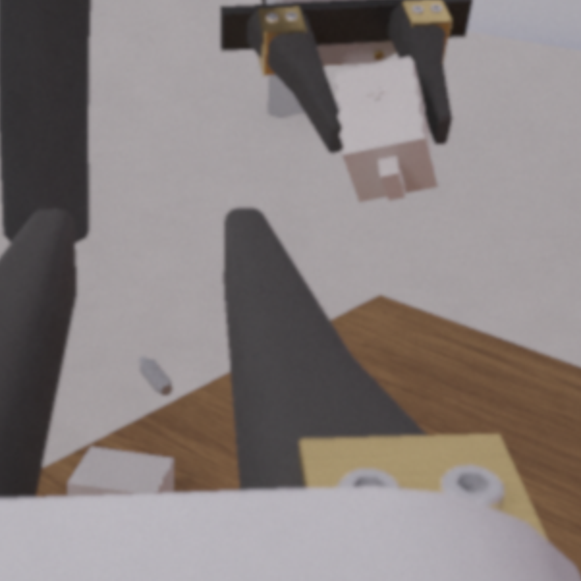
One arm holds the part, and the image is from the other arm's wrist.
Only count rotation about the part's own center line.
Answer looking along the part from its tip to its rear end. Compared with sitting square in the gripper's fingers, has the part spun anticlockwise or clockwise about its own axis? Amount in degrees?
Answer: 20 deg anticlockwise
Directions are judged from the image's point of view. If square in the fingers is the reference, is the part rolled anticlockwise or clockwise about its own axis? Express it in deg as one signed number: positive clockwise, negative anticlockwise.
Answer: -20
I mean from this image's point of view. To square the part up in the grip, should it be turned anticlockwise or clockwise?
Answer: Clockwise
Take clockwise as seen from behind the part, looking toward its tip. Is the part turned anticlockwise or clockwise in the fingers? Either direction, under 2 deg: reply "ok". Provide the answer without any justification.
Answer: Clockwise
